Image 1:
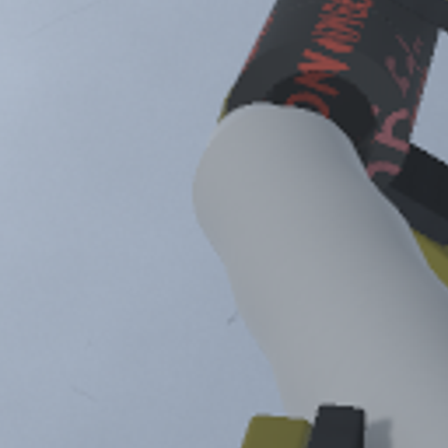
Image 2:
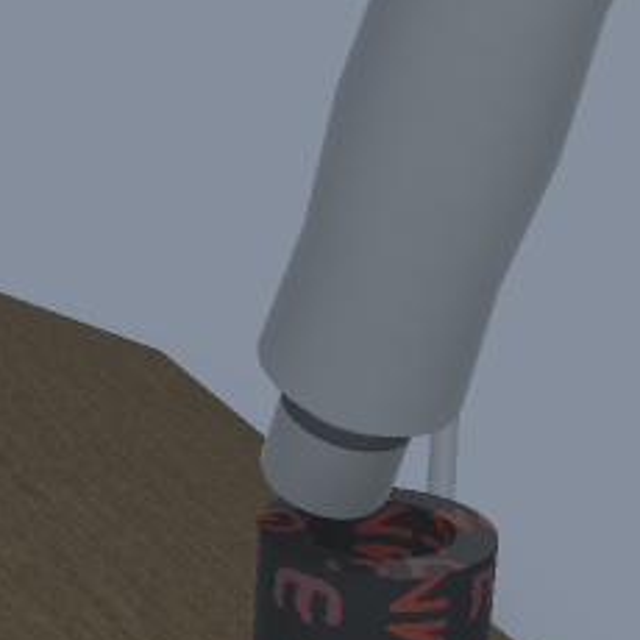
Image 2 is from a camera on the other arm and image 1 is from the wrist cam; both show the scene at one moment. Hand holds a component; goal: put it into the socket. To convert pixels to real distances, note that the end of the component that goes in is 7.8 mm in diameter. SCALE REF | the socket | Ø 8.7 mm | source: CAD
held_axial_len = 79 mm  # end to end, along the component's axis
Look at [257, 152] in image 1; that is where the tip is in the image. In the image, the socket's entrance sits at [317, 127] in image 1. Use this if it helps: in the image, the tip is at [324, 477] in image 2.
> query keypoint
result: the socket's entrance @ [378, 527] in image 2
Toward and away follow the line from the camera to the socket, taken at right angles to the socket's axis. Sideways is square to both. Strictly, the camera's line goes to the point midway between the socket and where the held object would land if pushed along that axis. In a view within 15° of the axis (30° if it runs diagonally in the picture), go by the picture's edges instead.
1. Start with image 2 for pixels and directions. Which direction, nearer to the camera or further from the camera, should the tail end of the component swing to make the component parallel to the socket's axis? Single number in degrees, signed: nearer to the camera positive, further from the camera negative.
-16

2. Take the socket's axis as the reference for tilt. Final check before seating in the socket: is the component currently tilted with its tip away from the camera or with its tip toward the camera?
It is tilted with its tip 16° away from the camera.

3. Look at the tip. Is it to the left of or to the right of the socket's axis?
left

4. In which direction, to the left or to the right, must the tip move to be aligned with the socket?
right

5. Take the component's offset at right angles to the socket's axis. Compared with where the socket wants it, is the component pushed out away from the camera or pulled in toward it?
Pushed out

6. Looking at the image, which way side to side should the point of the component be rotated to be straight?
Right

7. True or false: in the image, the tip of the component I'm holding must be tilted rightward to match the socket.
True

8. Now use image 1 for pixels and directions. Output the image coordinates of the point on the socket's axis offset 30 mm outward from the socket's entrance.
[244, 315]

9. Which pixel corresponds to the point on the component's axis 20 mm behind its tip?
[315, 253]

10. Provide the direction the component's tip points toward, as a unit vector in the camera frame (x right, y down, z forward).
[-0.32, -0.28, 0.91]

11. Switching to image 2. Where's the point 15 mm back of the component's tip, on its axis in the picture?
[400, 259]

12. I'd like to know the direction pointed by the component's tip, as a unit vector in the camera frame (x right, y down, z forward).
[-0.28, 0.80, 0.53]

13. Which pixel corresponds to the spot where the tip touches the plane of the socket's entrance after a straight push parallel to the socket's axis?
[322, 506]

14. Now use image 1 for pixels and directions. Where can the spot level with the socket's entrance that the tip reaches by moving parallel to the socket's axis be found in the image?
[262, 143]
